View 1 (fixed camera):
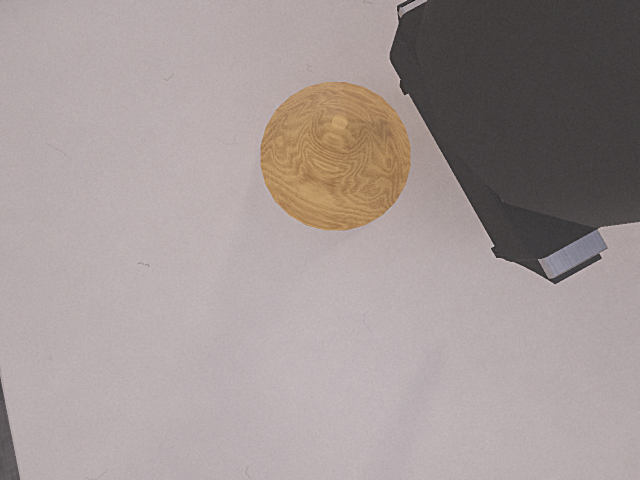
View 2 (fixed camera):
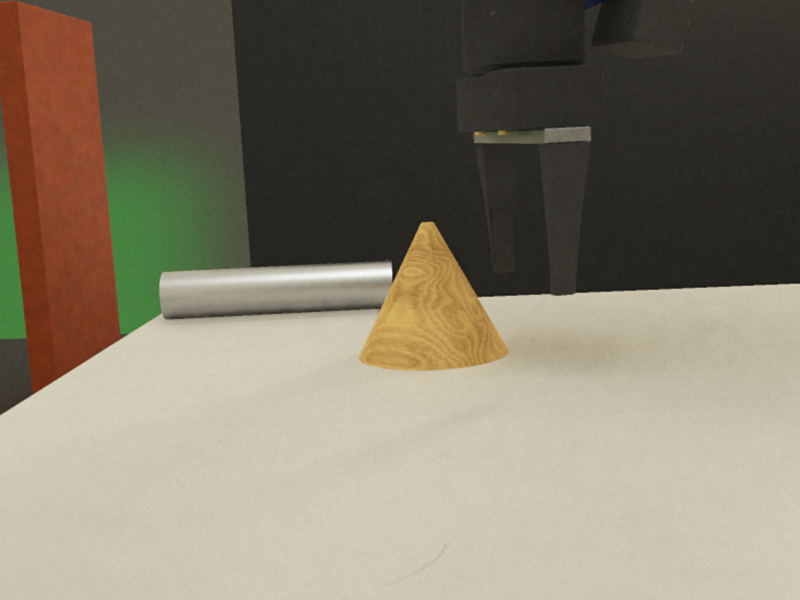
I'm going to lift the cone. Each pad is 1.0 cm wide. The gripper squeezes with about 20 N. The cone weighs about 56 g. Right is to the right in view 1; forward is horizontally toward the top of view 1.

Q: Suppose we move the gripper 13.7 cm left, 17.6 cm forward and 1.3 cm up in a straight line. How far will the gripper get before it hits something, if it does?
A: All the way
